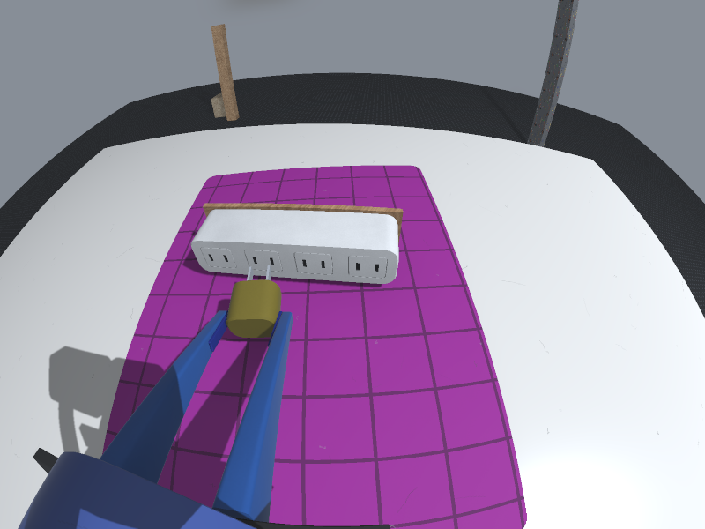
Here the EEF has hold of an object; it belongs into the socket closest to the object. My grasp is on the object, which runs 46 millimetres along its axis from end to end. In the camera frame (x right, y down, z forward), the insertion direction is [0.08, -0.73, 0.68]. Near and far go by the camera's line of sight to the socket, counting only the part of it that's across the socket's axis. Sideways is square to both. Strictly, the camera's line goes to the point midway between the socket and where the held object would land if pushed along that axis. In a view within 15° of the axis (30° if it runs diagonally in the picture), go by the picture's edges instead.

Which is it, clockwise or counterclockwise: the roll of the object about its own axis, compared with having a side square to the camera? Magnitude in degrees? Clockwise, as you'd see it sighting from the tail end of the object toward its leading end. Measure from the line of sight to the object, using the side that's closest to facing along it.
18° counterclockwise
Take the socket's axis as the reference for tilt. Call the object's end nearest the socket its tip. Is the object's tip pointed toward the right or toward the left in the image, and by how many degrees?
Toward the left, 9°
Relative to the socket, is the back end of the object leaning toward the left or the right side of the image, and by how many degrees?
Toward the right side, 9 degrees
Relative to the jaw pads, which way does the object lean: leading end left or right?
Left
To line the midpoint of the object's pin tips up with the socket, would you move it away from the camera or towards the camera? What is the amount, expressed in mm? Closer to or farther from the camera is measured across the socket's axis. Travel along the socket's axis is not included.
2.5 mm away
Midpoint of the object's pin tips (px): (260, 268)
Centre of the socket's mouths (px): (263, 260)
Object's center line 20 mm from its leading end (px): (257, 292)
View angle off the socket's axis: 51°
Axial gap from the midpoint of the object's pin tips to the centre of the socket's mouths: 9.3 mm
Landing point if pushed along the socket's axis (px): (264, 258)
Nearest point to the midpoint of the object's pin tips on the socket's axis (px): (259, 270)
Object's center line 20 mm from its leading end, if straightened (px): (252, 292)
